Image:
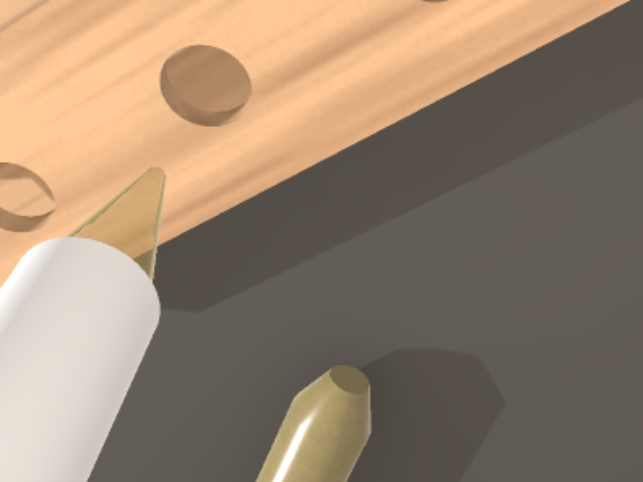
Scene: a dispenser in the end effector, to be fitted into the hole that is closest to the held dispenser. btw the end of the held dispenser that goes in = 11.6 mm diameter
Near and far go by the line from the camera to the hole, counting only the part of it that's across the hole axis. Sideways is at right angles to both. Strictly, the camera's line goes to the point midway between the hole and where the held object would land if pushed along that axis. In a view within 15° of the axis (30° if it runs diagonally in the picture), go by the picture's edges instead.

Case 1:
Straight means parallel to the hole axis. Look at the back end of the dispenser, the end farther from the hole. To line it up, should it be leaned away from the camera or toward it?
Away

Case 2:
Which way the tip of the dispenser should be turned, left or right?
It should be turned to the left.

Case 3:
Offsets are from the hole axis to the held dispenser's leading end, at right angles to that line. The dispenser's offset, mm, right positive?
-1.8 mm

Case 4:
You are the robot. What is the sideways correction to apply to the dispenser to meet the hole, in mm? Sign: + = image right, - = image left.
+1.8 mm

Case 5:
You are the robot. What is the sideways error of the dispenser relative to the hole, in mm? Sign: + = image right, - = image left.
-1.8 mm

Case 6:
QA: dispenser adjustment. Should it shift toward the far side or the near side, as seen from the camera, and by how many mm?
Near side, 1.5 mm

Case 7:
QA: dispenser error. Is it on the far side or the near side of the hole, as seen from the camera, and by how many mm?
Far side, 1.5 mm

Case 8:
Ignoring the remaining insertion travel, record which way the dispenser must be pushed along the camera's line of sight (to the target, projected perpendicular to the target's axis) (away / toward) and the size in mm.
Toward, 1.5 mm
